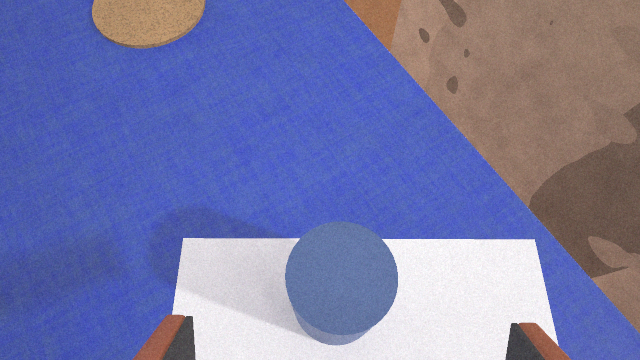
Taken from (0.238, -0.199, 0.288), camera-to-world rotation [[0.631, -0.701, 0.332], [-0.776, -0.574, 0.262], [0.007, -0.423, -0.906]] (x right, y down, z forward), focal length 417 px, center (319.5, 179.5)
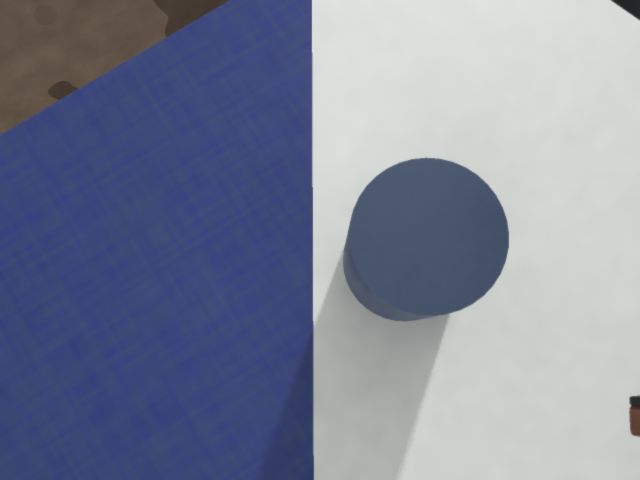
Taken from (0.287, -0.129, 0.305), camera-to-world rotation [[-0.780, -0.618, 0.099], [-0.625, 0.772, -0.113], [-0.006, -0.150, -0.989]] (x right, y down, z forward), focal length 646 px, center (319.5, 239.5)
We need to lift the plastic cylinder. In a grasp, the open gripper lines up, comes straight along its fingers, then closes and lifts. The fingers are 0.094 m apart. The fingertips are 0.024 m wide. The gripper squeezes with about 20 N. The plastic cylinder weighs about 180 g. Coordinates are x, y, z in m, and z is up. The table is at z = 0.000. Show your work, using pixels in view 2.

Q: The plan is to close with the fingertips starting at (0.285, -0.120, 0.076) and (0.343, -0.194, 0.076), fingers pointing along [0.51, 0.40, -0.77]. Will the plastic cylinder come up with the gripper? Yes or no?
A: Open fingertips: (313, 361) and (317, 102)
Their height above the table: 0.076 m
Way in: clear.
The fingers overlap it by 0.011 m from their tips.
They meet a corner or a slope.
That's too steep for friction to hold.
Answer: No
